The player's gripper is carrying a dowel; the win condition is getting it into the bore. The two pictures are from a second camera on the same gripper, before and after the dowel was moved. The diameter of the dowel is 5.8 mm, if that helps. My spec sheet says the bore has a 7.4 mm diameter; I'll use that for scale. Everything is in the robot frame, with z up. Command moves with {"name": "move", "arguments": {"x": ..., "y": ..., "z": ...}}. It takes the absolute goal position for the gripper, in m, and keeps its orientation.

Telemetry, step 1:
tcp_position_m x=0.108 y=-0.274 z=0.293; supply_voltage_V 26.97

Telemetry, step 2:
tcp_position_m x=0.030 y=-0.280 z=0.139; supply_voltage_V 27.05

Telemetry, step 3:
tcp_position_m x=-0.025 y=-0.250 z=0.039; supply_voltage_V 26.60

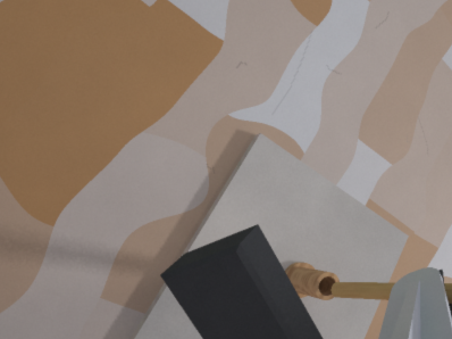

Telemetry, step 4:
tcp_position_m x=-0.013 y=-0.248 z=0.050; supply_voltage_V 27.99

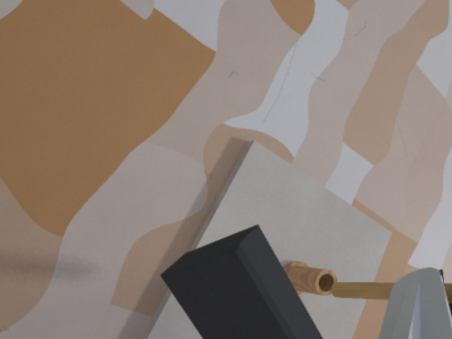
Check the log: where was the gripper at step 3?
x=-0.025 y=-0.250 z=0.039
